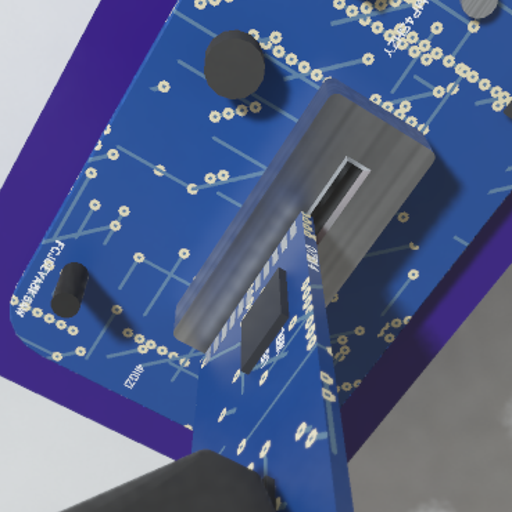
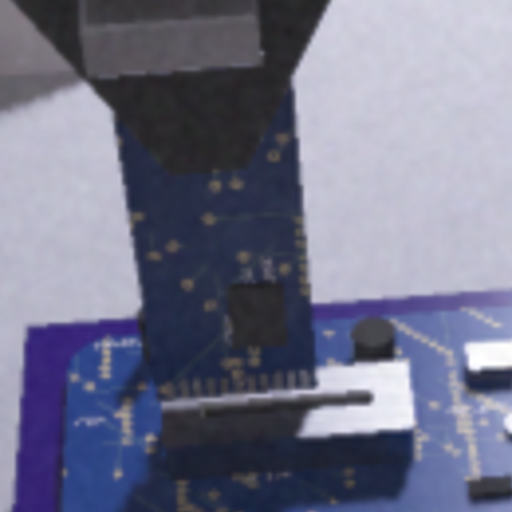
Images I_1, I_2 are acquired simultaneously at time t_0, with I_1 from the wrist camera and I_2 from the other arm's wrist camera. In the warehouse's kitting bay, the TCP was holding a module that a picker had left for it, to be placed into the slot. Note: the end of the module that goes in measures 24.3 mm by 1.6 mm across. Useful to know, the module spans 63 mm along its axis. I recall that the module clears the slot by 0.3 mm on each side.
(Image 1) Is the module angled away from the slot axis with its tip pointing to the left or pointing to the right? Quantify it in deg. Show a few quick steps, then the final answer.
Tip at [254, 291]
30 mm back along its center line: [254, 424]
If it were straight, that would be at [259, 427]
The difference has a component of 4.7 px to the left
At about 10.17 px/mm, that's 4.7 / 10.17 = 0.5 mm
Its back end leans asin(0.5 / 30) = 1° that way, so its tip points to the right
Answer: 1° right

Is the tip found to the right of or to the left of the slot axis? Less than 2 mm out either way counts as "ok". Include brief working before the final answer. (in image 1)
Tip at [254, 291], slot at [298, 249]
Gap along the axis ≈ 1.2 mm
Pushed straight in, it lands at [254, 287]
Its miss has a component of 47.1 px to the left
Scale that way ≈ 8.07 px/mm
Offset = 47.1 / 8.07 = 5.8 mm
Answer: Left

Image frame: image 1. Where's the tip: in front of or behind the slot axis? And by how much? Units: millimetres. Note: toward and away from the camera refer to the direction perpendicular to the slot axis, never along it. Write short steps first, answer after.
Image 1: tip at [254, 291], slot at [298, 249]
Image 2: tip at [238, 392], slot at [286, 403]
Let g be the gap along the axis, d the offset away from image 1's camera, and s the offset to the right in image 1
s ≈ -5.8 mm
In image 1 it looks 4.4 mm out along the axis: 0.41 g + 0.91 d + 0.05 s = 4.4
In image 2 it looks 2.3 mm out along the axis: 0.73 g - 0.4 d - 0.55 s = 2.3
Solving: g = 1.3 mm, d = 4.6 mm
Answer: 4.6 mm behind
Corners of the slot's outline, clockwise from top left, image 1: [348, 162], [363, 172], [252, 329], [237, 321]
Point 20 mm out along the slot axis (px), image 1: [308, 327]
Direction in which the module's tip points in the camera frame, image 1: [0.01, -0.47, 0.88]
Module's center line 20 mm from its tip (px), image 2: [225, 289]
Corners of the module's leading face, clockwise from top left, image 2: [157, 396], [318, 382], [318, 389], [157, 403]
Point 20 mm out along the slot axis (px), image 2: [276, 301]
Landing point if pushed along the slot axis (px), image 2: [238, 398]
